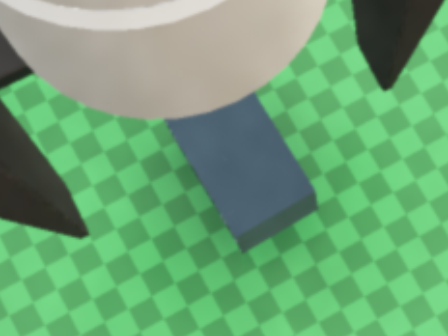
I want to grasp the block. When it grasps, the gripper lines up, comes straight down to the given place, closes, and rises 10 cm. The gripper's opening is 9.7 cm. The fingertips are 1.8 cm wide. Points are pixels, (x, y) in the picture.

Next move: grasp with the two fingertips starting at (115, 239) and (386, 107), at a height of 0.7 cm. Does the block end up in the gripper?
Yes.
